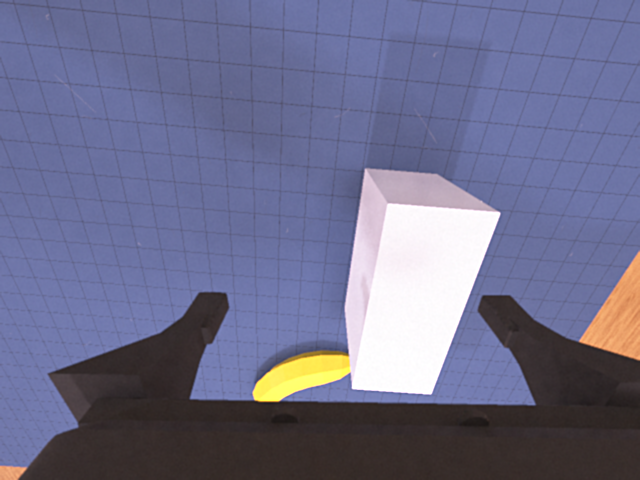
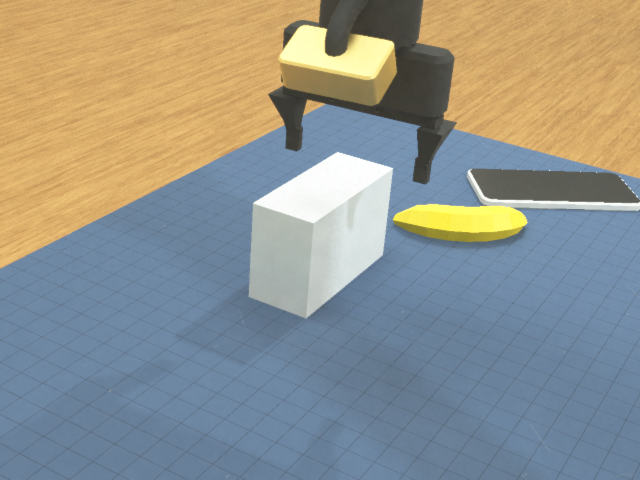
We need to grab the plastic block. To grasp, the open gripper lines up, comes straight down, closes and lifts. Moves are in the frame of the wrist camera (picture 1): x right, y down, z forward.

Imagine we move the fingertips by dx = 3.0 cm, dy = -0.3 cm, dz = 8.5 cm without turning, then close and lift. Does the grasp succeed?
Yes.
